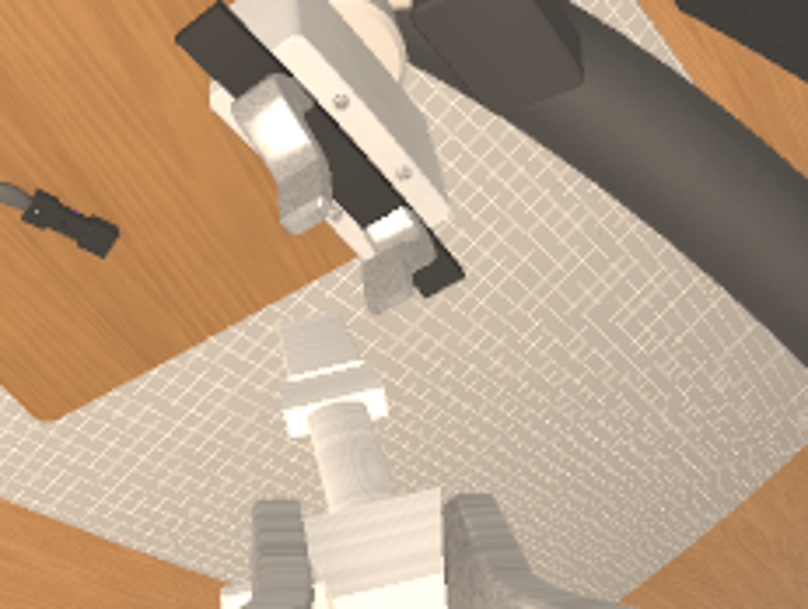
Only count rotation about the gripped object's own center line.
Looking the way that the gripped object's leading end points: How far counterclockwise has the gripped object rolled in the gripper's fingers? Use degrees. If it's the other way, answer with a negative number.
14

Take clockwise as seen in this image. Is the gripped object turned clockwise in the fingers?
No

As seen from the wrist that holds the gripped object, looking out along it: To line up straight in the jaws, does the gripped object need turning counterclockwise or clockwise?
Clockwise
